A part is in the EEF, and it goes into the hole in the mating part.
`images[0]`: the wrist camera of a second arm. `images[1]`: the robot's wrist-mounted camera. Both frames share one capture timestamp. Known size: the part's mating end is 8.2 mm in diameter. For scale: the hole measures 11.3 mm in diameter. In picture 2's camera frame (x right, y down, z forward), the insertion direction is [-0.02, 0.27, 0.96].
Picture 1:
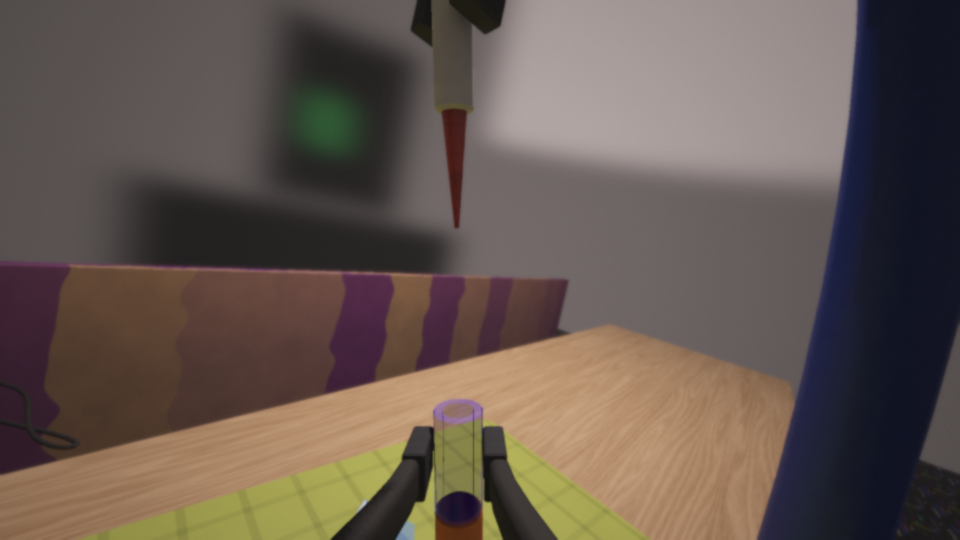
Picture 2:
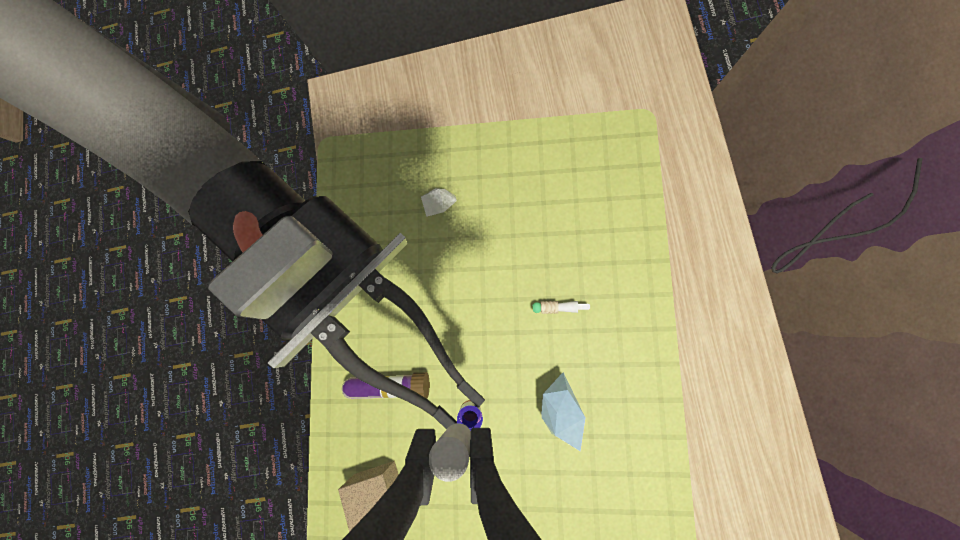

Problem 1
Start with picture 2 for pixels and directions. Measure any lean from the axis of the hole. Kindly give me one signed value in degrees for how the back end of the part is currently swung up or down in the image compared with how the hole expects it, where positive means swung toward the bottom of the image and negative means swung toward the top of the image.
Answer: -2°
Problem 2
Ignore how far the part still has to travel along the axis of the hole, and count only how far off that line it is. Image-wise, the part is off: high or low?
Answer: High
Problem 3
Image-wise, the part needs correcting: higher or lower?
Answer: Lower
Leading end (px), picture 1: (456, 228)
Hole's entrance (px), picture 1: (458, 410)
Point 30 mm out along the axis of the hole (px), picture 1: (457, 329)
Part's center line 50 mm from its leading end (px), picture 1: (453, 65)
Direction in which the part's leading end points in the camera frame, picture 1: [0.01, 0.99, 0.15]
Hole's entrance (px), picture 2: (469, 419)
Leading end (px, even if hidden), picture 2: (462, 429)
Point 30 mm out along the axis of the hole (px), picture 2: (469, 425)
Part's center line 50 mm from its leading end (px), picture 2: (455, 443)
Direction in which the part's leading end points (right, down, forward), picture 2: [0.01, 0.30, 0.95]
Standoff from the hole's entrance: 6.5 cm
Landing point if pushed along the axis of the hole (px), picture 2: (465, 415)
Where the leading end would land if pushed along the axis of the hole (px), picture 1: (458, 415)
